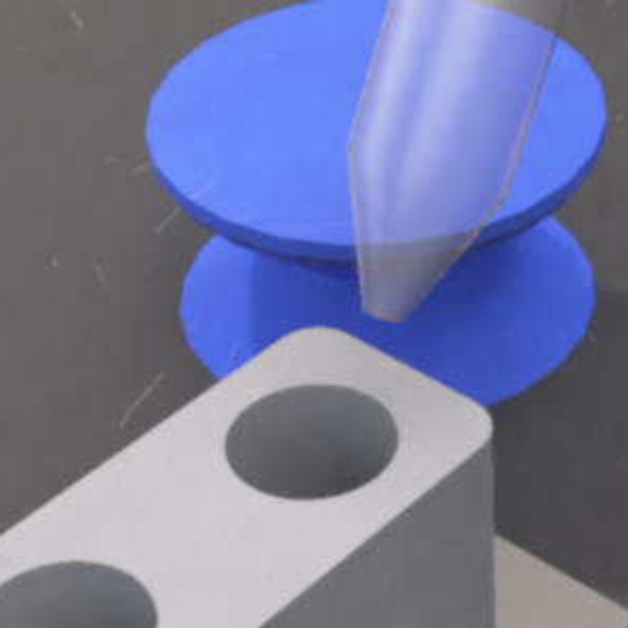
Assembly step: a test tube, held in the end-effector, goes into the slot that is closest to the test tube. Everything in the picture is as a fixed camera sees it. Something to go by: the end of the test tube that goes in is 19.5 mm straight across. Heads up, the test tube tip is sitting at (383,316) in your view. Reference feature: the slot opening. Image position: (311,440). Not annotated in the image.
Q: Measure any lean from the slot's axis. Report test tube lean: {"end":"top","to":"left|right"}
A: {"end":"top","to":"right"}

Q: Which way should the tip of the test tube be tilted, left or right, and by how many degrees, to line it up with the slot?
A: Right, 21 degrees

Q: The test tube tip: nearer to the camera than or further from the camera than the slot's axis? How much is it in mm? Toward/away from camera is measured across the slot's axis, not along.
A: nearer, 9.2 mm

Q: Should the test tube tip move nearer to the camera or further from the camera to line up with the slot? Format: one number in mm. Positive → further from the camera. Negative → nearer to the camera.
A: +9.2

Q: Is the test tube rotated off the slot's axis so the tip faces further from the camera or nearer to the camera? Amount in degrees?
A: nearer, 28°

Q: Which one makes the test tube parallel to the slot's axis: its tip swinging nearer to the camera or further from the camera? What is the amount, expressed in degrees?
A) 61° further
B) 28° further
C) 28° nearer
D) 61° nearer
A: B

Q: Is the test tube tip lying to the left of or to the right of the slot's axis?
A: right
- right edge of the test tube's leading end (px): (402,321)
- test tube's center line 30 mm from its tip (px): (458,69)
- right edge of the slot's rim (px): (398,433)
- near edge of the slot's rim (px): (315,500)
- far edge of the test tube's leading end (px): (378,311)
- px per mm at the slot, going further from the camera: 5.0

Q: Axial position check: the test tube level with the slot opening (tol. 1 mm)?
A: no
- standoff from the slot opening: 26.8 mm
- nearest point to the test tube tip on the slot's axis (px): (294,276)
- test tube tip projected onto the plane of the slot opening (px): (394,481)
